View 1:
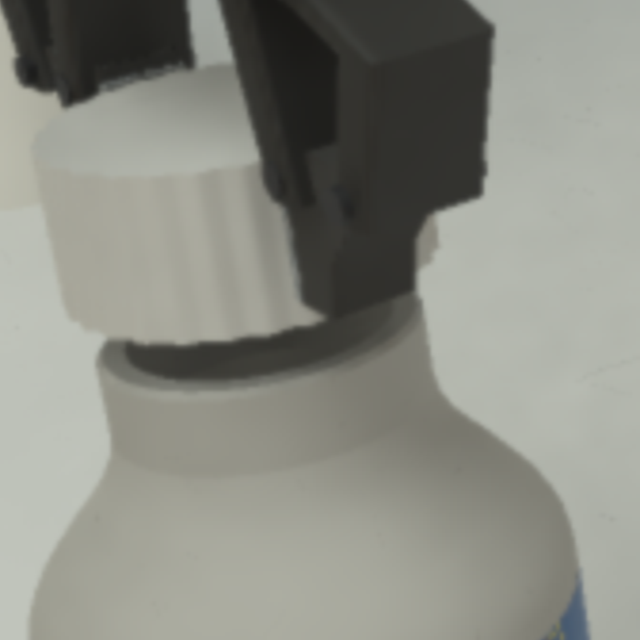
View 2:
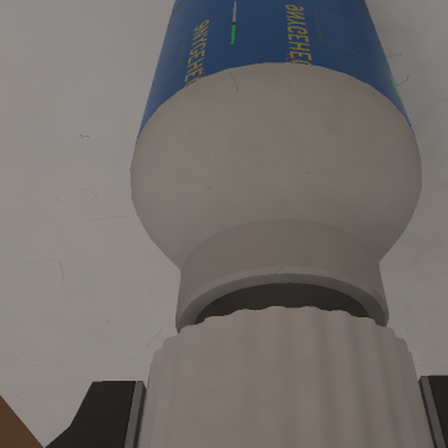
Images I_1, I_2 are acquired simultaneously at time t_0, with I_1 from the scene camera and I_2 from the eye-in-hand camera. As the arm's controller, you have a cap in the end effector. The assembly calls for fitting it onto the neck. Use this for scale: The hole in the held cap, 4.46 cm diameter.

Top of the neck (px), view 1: [260, 325]
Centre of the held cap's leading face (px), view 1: [253, 268]
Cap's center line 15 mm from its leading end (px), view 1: [234, 160]
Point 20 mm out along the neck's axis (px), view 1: [234, 182]
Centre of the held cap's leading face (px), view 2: [281, 371]
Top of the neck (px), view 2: [282, 330]
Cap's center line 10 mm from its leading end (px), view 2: [283, 429]
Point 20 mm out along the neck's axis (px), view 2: [287, 441]
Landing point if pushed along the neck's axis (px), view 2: [279, 331]
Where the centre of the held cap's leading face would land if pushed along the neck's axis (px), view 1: [263, 325]
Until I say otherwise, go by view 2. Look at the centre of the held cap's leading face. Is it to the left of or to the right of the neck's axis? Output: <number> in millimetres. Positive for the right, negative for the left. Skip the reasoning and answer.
-0.5
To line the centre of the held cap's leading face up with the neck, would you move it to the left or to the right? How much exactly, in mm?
Right, 0.5 mm
